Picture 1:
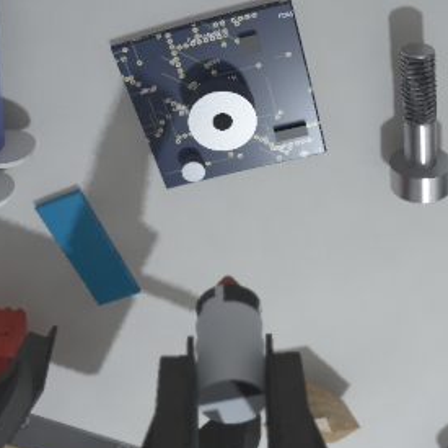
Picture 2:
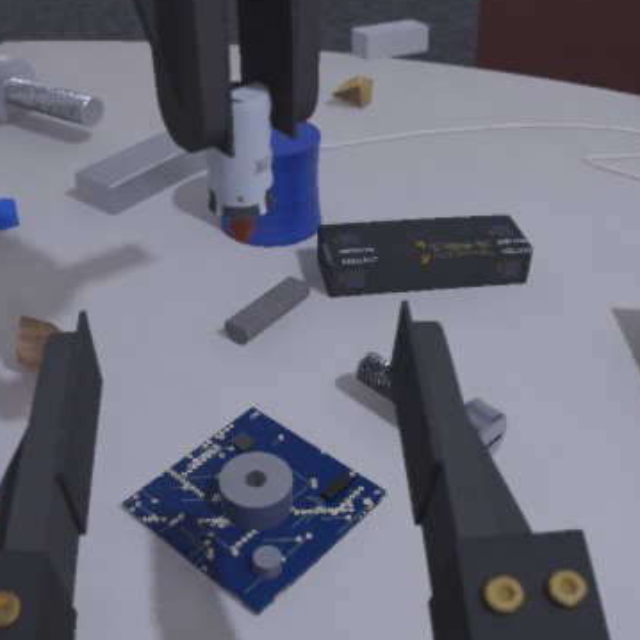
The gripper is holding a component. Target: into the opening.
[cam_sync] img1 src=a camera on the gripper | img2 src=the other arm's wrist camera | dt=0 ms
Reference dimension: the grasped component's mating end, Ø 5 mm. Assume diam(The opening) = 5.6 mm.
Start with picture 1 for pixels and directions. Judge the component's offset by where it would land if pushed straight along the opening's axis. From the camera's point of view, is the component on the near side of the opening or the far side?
The near side.
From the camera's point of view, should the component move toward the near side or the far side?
Toward the far side.
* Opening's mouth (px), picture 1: (222, 121)
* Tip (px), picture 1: (227, 280)
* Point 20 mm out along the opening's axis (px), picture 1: (223, 158)
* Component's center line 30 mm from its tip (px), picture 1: (231, 397)
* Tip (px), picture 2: (242, 239)
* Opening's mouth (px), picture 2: (255, 478)
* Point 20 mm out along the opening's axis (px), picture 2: (253, 422)
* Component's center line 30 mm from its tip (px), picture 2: (235, 96)
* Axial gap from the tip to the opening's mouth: 69 mm
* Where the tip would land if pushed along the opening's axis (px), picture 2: (253, 475)
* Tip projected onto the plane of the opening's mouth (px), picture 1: (222, 117)
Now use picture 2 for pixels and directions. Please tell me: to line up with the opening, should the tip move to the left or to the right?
Right
